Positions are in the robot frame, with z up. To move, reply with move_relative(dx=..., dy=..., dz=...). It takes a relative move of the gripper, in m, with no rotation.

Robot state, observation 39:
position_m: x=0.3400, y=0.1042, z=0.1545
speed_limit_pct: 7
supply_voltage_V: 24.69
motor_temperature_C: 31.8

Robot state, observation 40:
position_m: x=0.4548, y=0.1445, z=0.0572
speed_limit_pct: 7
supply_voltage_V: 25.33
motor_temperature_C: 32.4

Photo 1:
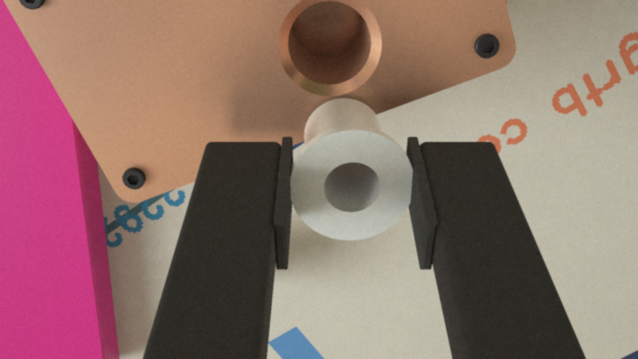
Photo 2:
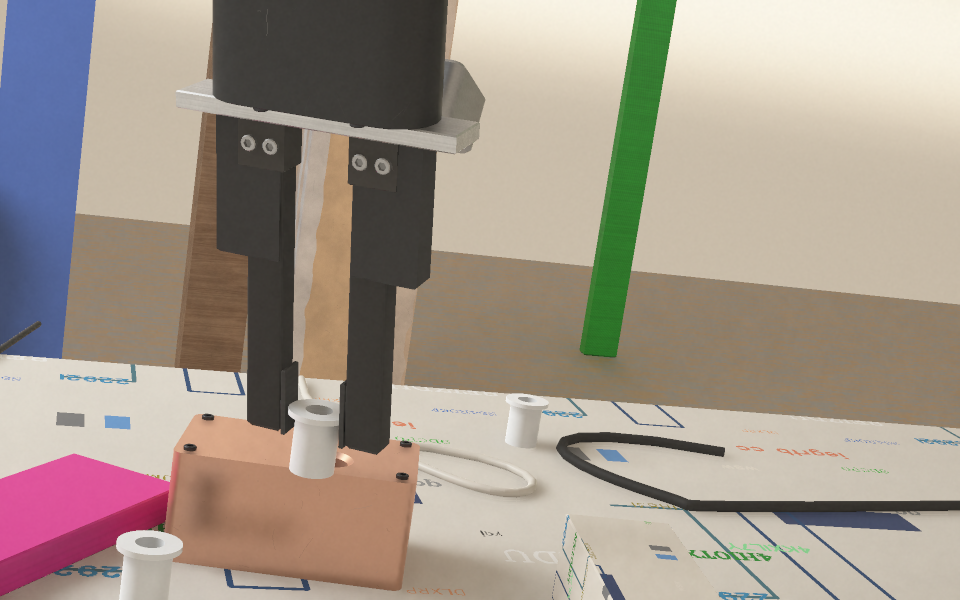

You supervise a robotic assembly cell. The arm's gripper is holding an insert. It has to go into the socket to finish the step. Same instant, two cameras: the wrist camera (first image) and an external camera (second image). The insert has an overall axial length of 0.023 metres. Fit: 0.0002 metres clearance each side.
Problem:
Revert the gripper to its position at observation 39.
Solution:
move_relative(dx=-0.1148, dy=-0.0403, dz=0.0973)
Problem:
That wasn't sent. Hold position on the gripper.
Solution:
move_relative(dx=0.0000, dy=0.0000, dz=0.0000)
